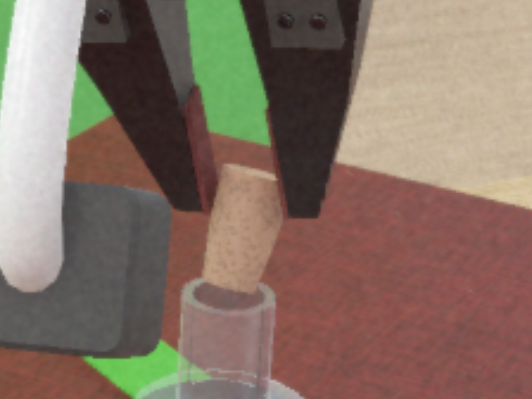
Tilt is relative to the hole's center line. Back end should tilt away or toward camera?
toward
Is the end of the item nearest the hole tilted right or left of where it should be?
left
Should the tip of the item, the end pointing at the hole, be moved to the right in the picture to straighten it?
Yes
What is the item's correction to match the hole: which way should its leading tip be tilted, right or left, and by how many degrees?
Right, 12 degrees
